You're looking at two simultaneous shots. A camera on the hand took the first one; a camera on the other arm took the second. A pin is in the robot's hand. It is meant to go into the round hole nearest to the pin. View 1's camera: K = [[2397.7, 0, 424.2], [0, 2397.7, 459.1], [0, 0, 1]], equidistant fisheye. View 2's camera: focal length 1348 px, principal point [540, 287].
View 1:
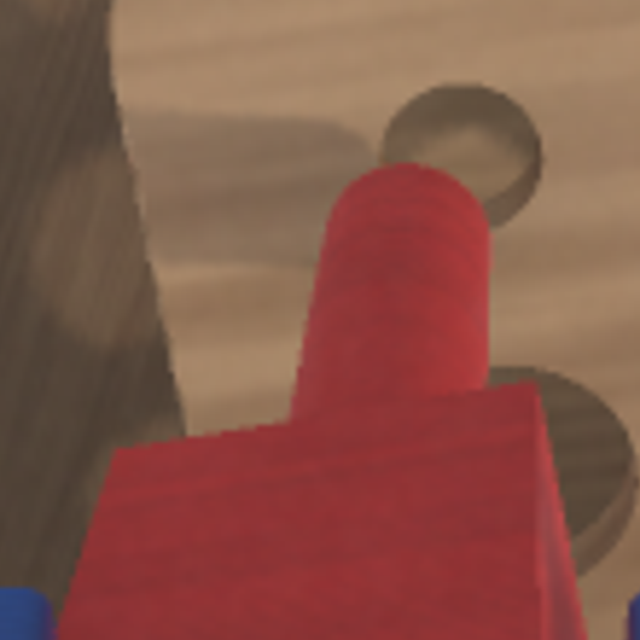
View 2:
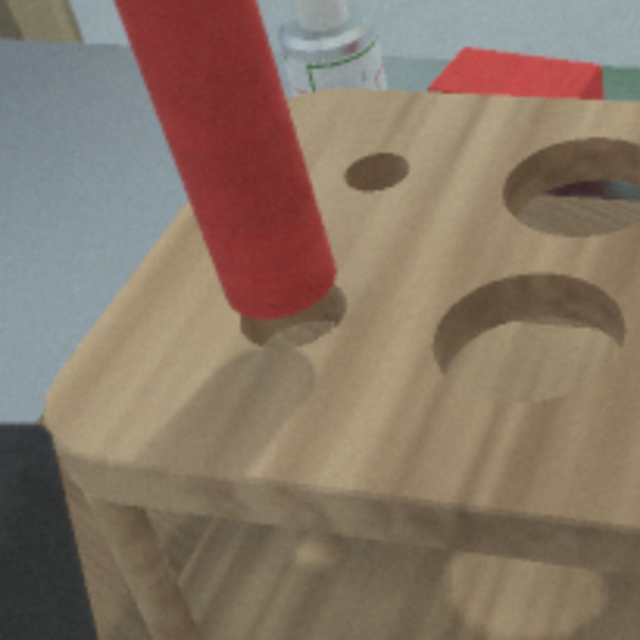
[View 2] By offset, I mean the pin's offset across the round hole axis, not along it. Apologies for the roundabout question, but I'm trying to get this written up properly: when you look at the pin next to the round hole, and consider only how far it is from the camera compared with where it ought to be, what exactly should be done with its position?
Move it farther from the camera

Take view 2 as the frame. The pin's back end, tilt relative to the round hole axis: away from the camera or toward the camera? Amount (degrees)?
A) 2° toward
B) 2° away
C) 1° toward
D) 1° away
A

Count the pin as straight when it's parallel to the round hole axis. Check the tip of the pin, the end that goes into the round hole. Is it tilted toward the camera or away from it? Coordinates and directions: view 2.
Away from it

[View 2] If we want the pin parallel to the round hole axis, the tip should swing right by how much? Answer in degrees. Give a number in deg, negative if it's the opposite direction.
-2
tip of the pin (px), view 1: [407, 241]
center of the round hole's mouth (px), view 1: [461, 160]
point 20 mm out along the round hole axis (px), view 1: [467, 268]
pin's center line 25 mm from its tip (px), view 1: [389, 399]
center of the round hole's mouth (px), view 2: [293, 312]
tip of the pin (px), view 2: [280, 280]
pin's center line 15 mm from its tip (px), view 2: [240, 161]
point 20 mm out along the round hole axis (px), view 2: [248, 159]
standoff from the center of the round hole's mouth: 8.2 mm
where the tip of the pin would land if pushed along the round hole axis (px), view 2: [298, 340]
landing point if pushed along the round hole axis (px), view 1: [407, 199]
